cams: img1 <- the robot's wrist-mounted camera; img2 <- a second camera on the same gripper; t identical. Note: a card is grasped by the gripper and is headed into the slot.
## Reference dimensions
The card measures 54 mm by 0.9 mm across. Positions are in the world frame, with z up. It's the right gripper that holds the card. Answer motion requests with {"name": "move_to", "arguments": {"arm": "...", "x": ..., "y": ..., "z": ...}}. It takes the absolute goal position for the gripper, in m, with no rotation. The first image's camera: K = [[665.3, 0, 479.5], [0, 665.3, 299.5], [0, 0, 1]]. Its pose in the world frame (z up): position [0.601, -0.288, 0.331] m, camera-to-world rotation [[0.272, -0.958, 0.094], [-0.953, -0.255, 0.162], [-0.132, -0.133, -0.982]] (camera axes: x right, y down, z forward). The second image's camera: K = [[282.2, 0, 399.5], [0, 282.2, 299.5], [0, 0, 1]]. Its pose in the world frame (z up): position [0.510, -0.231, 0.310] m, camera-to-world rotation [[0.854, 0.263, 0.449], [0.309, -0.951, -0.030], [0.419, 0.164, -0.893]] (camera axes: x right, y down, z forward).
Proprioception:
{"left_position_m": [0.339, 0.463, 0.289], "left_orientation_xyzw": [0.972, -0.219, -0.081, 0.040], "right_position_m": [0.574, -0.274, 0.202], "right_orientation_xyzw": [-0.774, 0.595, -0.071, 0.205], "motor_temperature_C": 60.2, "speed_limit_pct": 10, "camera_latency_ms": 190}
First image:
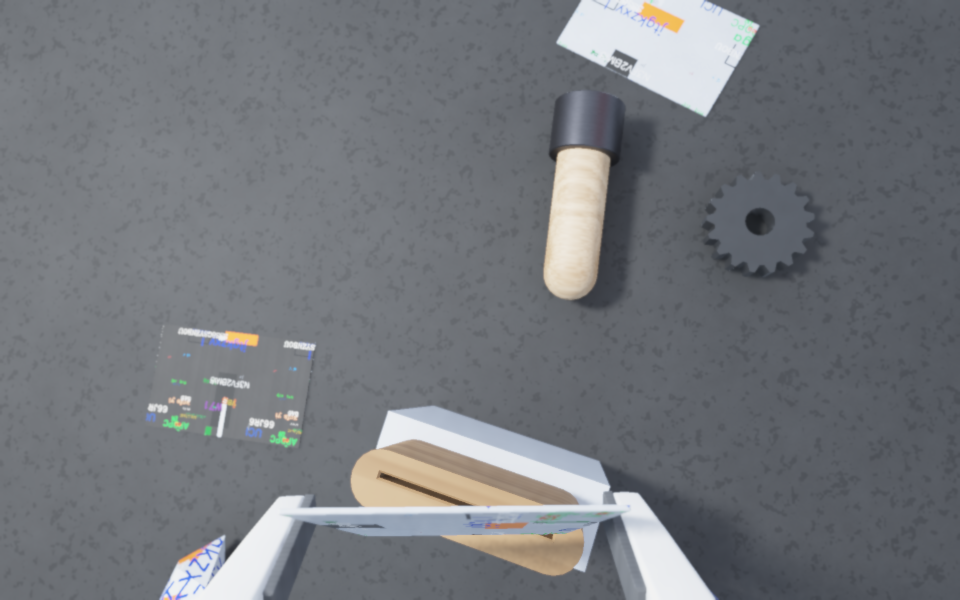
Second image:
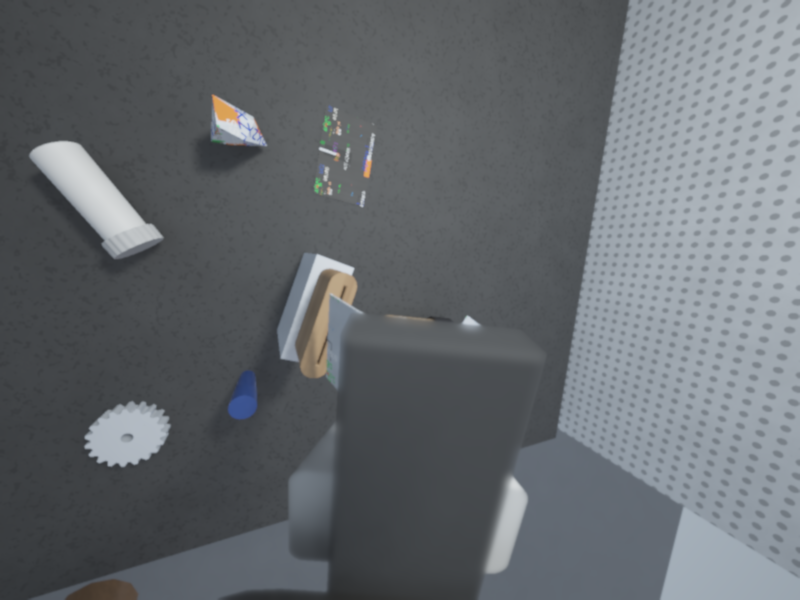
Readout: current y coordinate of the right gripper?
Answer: -0.274 m
